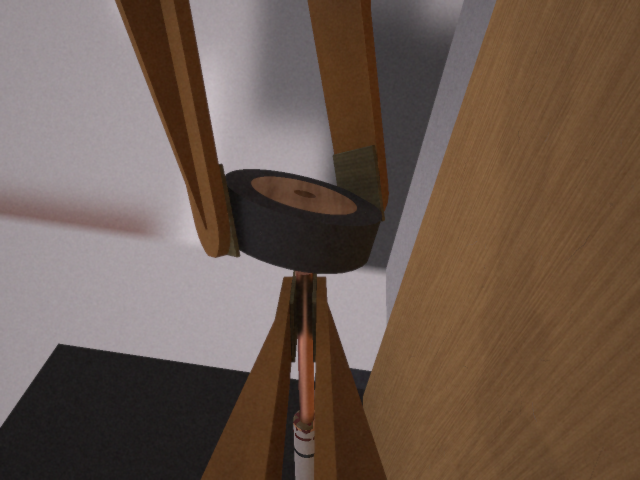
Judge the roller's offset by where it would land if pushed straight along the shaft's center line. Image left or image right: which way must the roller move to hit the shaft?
Image right
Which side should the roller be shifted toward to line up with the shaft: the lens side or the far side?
the far side
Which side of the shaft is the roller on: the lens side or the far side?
the lens side
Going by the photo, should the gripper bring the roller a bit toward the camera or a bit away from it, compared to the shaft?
A bit away from the camera, 2 mm.
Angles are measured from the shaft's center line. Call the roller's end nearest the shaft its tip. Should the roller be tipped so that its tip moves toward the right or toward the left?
Its tip should move toward the right.
